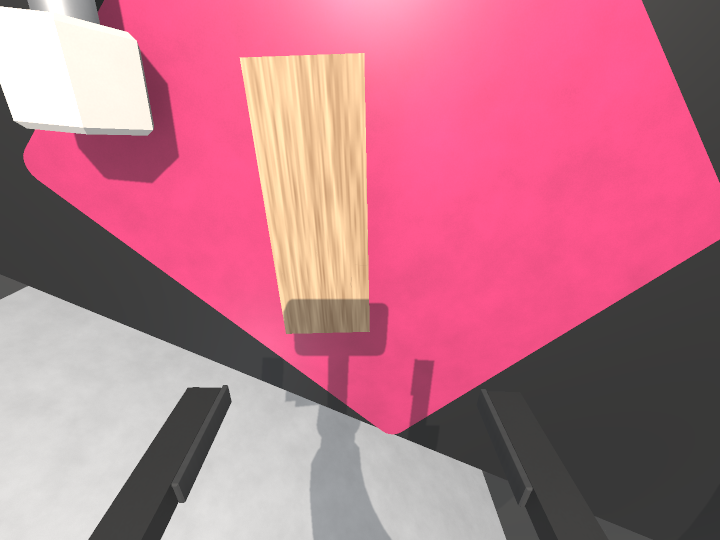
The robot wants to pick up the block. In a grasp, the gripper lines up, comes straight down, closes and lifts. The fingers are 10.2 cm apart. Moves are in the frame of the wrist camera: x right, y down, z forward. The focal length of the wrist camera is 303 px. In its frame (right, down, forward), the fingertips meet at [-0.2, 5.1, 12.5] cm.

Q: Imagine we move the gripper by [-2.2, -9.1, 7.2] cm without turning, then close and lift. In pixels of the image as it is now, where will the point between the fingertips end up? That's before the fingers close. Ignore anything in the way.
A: [322, 209]

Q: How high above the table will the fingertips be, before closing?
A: 0.9 cm

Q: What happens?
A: It's held firmly, and lifts cleanly.

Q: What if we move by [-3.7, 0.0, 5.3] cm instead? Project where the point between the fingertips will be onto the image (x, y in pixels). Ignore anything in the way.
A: [292, 357]

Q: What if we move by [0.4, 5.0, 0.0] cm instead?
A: [364, 515]

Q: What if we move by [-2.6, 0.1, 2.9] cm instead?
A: [304, 372]

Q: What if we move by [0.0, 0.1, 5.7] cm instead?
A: [356, 357]

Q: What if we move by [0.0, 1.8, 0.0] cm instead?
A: [354, 438]

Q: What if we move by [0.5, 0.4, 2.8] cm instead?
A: [366, 380]

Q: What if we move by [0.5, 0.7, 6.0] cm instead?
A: [364, 365]
